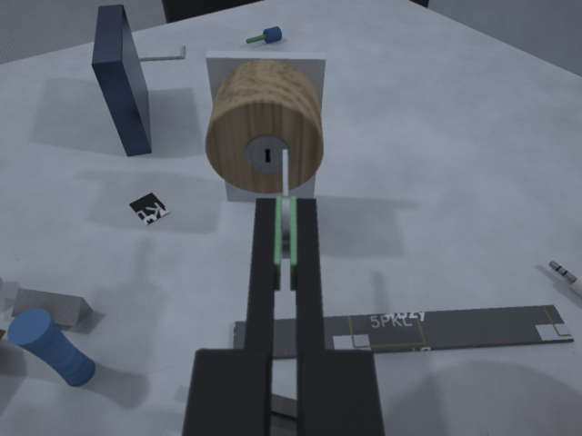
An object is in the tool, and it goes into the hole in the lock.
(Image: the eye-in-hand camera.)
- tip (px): (285, 151)
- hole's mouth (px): (267, 155)
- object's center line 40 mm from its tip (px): (285, 233)
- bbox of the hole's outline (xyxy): [265, 148, 270, 162]
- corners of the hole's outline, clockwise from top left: (265, 148), (270, 148), (270, 162), (265, 162)
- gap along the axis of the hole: 7 mm
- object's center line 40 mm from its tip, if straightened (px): (283, 227)
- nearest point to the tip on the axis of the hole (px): (267, 166)
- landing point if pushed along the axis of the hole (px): (285, 140)
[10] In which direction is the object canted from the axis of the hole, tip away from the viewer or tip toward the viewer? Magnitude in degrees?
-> toward, 4.8°
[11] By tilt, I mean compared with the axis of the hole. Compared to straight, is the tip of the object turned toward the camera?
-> Yes
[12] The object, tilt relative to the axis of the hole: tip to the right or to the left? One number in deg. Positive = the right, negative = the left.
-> -1.1
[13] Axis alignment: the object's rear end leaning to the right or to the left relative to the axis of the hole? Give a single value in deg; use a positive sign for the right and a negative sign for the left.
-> 1.1
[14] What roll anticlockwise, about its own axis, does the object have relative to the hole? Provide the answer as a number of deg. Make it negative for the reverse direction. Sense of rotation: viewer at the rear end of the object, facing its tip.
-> 0.0
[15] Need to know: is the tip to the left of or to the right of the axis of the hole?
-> right
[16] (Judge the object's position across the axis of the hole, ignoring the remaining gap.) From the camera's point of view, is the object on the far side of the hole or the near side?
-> The near side
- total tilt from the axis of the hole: 5.0°
